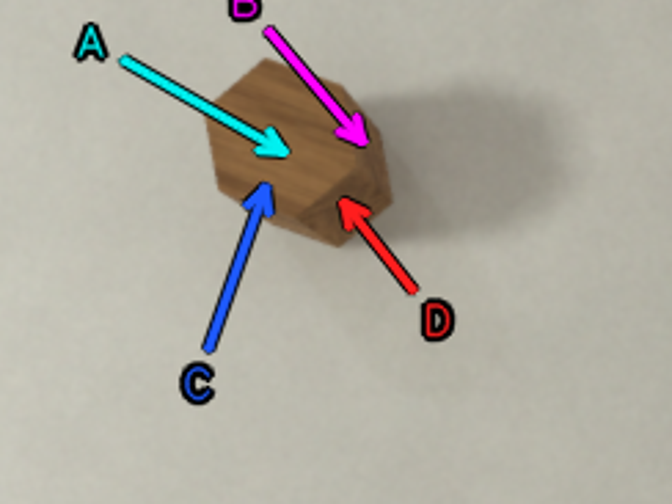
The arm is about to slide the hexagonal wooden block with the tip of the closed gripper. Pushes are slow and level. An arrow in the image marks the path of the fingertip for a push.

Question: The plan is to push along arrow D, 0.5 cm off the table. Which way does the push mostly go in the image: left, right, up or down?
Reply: up

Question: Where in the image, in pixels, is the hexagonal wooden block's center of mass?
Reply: [304, 159]

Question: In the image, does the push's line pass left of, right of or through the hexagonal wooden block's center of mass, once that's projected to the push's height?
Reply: Through it

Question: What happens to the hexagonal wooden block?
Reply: It slides along with almost no turn.
